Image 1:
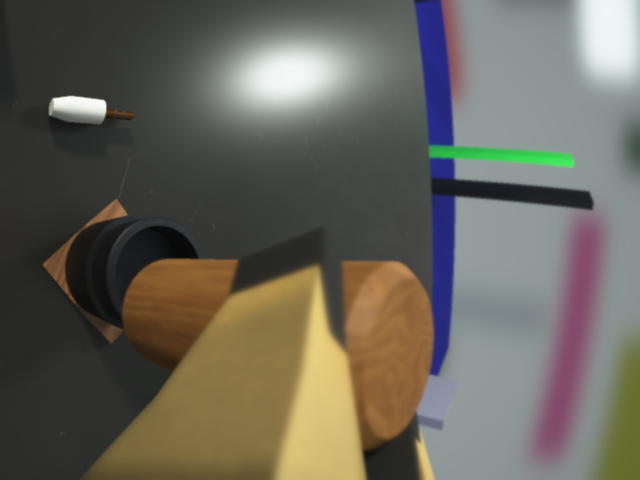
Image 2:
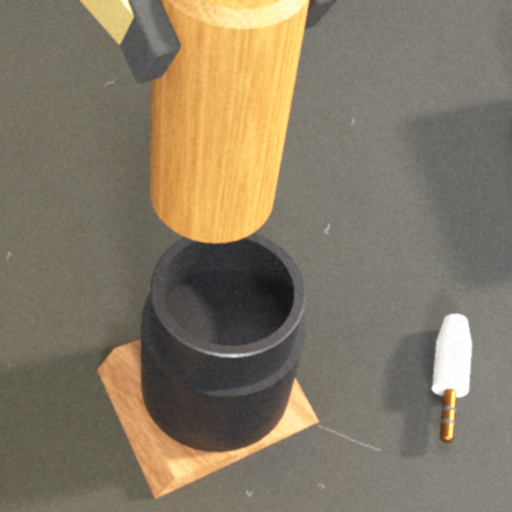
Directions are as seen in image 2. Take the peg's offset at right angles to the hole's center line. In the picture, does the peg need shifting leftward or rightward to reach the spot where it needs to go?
It needs shifting rightward.
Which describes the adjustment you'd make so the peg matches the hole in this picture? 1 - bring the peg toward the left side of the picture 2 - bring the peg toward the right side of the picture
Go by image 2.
2
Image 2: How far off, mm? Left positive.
5.8 mm
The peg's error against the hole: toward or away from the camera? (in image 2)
Away
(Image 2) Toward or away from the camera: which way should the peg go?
Toward the camera
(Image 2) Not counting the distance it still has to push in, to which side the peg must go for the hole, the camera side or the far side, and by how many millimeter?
To the camera side, 9.4 mm.
